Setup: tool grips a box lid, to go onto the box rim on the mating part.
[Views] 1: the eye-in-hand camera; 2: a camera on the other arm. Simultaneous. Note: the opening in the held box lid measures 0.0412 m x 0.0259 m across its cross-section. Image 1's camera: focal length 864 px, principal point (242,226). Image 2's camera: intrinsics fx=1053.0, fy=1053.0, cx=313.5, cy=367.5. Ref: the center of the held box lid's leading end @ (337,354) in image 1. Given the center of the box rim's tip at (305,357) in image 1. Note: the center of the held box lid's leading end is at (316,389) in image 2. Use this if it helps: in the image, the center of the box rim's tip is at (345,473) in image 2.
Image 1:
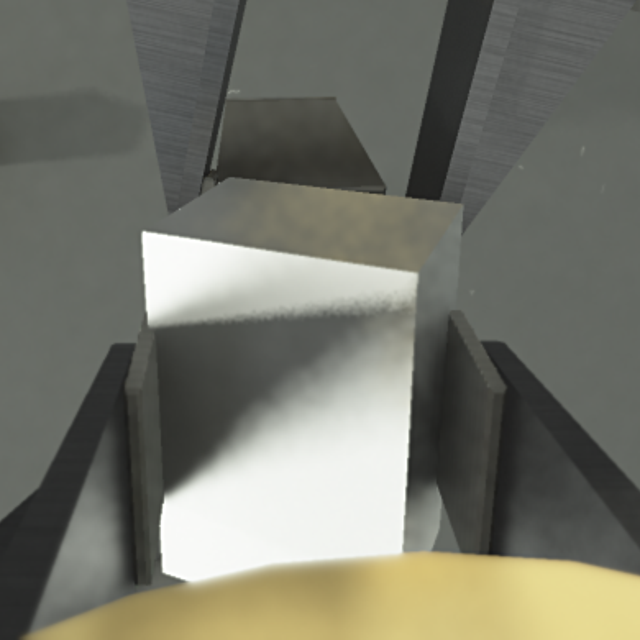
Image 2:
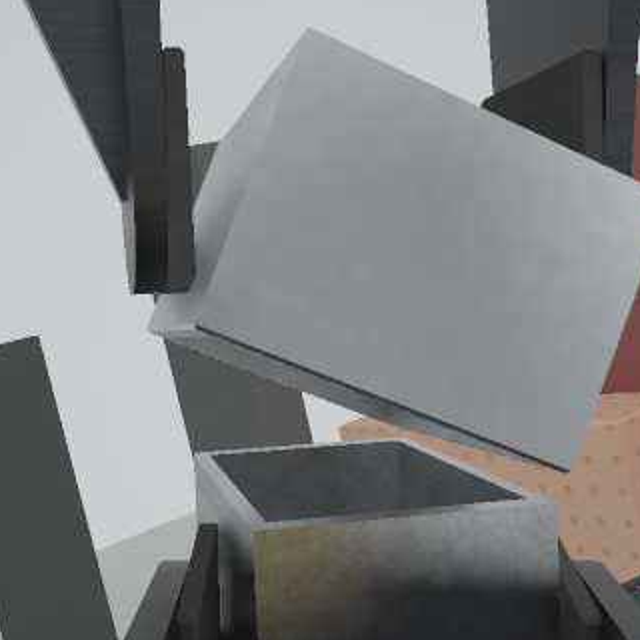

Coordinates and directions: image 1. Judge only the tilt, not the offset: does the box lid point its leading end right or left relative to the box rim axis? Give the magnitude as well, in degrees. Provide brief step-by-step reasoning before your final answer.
Leading end at (337,354)
20 mm back along its center line: (277,436)
If it were straight, that would be at (355,438)
The difference has a component of 76.5 px left
At about 9.32 px/mm, that's 76.5 / 9.32 = 8.2 mm
Its rear end leans asin(8.2 / 20) = 24° that way, so its leading end points right
Final answer: 24° right
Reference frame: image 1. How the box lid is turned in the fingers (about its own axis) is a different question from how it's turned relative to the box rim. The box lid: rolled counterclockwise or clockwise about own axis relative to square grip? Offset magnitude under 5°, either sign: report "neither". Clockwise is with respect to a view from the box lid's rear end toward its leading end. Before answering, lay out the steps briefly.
Across its leading end, its midline runs from (234,334) to (451,376)
Square in the fingers, that would run from (234,333) to (451,377)
So it's rolled about 1° counterclockwise
Final answer: neither
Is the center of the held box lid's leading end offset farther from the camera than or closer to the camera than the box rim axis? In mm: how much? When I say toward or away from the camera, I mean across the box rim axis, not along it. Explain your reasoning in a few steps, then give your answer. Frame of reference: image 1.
Image 1: leading end at (337,354), box rim at (305,357)
Image 2: leading end at (316,389), box rim at (345,473)
Let g be the gap along the axis, d the offset away from image 1's camera, and s the offset to the right in image 1
s ≈ 4.3 mm
In image 1 it looks 0.1 mm out along the axis: 0.45 g + 0.89 d - 0.03 s = 0.1
In image 2 it looks 7.6 mm out along the axis: 0.98 g + 0.16 d - 0.07 s = 7.6
Solving: g = 8.7 mm, d = -4.2 mm
Final answer: 4.2 mm closer
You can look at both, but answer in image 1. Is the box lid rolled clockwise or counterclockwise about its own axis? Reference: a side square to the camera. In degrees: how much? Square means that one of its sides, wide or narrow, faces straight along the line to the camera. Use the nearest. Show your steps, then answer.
Across its leading end, its midline runs from (234,334) to (451,376)
Square to the camera, that would run from (246,287) to (432,424)
So it's rolled about 30° counterclockwise
Final answer: 30° counterclockwise
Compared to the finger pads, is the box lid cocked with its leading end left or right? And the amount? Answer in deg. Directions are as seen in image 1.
24° right
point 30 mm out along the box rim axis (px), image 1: (322,484)
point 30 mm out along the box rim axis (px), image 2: (332,155)
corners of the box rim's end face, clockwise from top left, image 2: (193,452), (404,436), (557,502), (252,531)
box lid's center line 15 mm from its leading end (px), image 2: (375,233)
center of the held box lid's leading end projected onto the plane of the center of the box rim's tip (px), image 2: (320,485)
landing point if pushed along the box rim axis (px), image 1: (330,326)
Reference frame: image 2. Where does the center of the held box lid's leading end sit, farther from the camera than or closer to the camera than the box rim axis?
closer
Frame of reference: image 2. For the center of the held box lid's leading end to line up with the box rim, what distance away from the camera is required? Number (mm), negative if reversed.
5.5
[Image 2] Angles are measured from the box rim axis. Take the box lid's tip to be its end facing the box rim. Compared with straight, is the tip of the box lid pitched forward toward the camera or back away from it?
The tip is pitched forward toward the camera.
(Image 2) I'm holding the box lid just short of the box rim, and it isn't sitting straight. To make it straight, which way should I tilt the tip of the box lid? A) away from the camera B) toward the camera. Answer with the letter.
A
